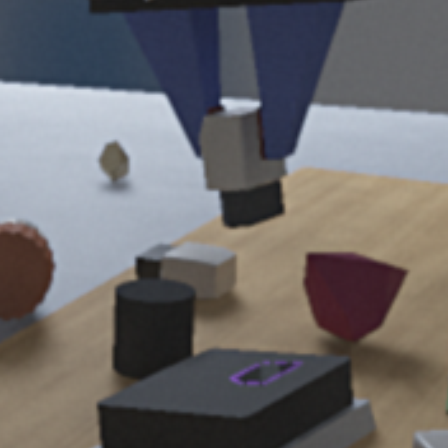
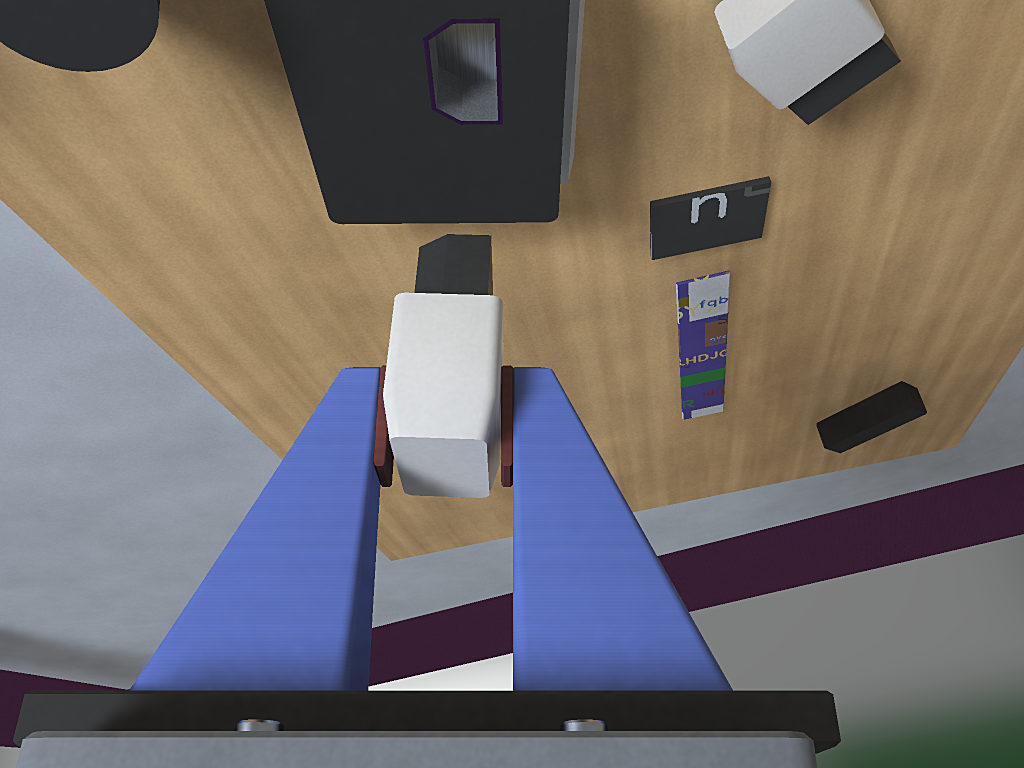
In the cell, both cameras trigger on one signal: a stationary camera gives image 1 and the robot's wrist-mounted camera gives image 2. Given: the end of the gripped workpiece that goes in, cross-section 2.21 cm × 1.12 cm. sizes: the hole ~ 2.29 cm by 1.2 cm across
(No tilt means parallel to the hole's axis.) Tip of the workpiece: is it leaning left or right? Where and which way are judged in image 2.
Right.
